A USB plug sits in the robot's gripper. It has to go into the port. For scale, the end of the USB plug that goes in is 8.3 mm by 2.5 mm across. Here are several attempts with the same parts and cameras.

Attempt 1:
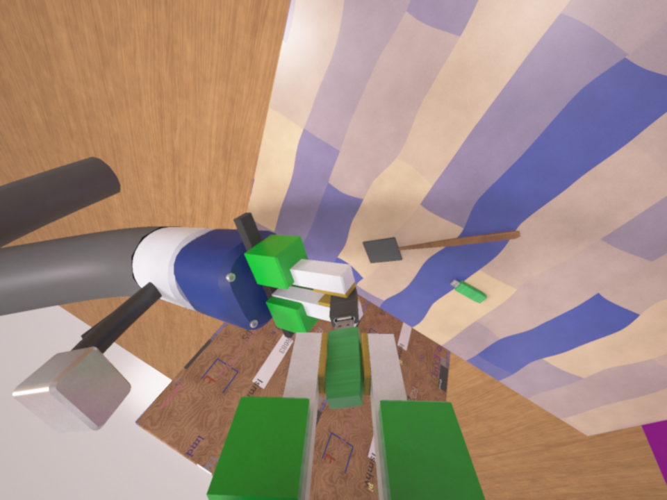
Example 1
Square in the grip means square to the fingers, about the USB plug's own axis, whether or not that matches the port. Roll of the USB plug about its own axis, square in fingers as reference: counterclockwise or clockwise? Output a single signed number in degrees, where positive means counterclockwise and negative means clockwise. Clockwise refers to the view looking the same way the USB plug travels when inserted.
13
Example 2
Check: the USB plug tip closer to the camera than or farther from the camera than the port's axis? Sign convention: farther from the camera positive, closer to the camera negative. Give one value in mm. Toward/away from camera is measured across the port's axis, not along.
0.2
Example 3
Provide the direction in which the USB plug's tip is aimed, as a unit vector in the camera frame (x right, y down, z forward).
[0.04, -0.48, 0.88]

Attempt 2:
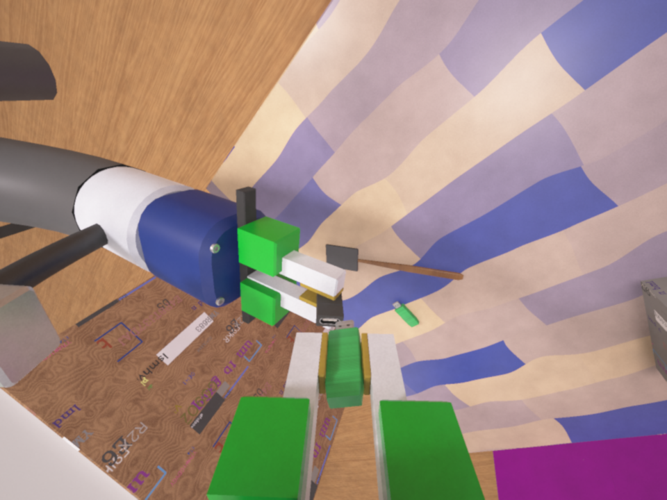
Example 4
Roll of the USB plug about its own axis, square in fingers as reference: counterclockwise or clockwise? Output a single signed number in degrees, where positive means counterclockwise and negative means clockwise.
11
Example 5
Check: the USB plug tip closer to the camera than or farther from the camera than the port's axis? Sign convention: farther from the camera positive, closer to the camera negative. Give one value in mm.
-2.2
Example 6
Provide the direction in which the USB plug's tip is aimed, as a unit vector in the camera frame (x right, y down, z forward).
[0.04, -0.47, 0.88]

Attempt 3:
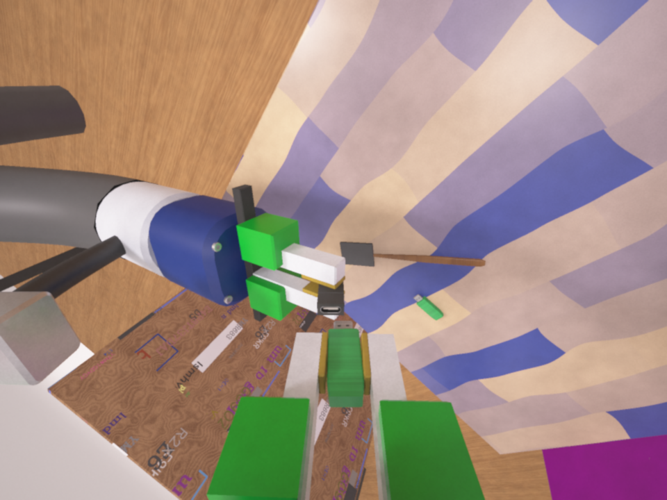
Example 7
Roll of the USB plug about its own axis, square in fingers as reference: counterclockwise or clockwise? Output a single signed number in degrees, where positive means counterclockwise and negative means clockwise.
0
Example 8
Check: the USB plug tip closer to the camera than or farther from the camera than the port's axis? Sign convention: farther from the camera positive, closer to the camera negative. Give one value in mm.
3.7
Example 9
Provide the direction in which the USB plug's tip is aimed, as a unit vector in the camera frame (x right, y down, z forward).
[0.00, -0.47, 0.88]

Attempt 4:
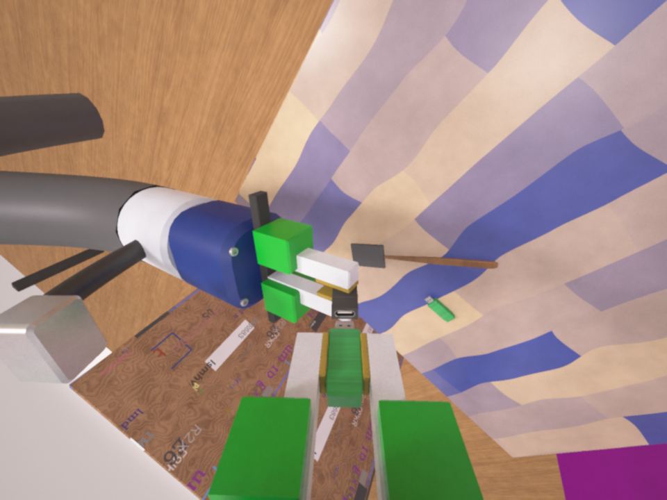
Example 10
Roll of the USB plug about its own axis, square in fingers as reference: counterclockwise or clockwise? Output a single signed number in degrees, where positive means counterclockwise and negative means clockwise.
0
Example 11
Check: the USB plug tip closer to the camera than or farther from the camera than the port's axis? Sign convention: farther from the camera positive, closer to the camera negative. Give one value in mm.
0.0
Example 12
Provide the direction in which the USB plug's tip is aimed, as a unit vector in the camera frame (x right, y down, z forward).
[0.04, -0.47, 0.88]
